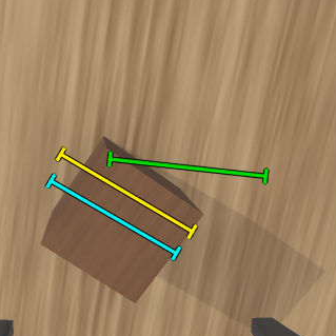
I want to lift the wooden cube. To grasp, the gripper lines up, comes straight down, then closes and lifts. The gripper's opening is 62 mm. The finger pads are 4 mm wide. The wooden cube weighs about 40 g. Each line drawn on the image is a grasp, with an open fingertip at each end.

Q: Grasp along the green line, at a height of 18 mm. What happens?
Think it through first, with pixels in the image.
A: Open fingertips: (109, 159) and (265, 176)
Way in: a finger hits the wooden cube at (109, 164).
Answer: A finger hits the wooden cube on the way in.
